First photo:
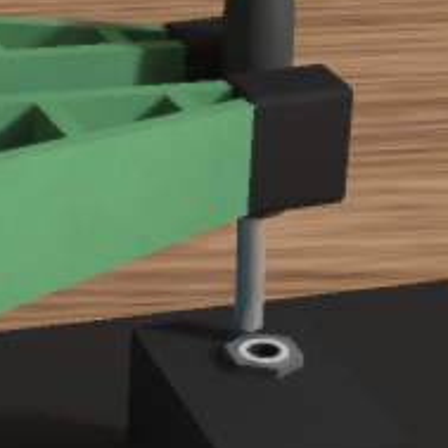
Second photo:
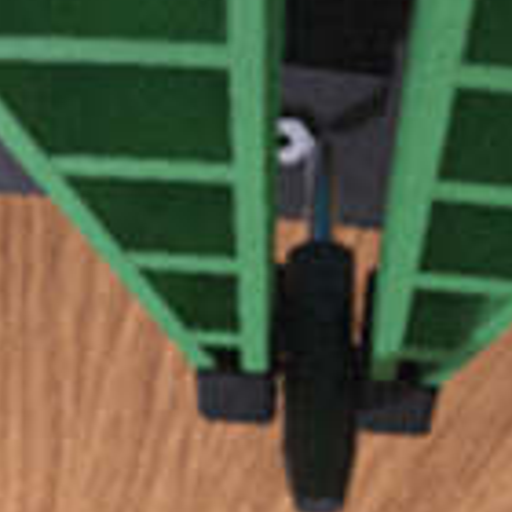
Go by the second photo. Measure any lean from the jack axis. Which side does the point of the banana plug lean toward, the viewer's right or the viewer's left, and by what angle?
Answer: The viewer's left, 4°
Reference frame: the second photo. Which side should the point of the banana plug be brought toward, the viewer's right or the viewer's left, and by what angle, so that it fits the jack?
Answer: The viewer's right, 4°
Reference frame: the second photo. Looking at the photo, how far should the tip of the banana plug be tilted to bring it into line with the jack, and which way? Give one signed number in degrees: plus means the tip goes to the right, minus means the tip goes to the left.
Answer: 4°
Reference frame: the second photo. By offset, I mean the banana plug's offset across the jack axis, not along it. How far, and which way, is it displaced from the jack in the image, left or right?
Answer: 6 mm right
